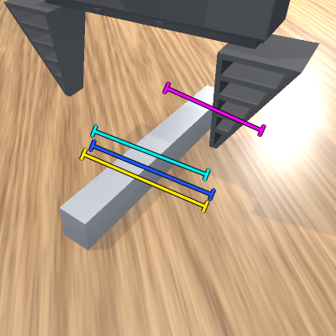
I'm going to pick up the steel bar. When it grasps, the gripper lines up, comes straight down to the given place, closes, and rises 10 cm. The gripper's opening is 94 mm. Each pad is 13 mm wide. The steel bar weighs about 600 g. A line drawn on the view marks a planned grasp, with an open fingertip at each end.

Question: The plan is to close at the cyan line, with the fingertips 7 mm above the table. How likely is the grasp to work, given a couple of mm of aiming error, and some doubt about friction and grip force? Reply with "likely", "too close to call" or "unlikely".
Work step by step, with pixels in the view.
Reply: Open fingertips: (94, 131) and (206, 174)
Way in: clear.
The fingers overlap it by 16 mm from their tips.
Width at the pads: 19 mm
Once gripped, the pads press on it head-on.
Weight: about 600 g
Center of mass: (159, 151), 0 mm horizontally from the middle of where it's gripped
The pads can hold that.
Answer: likely
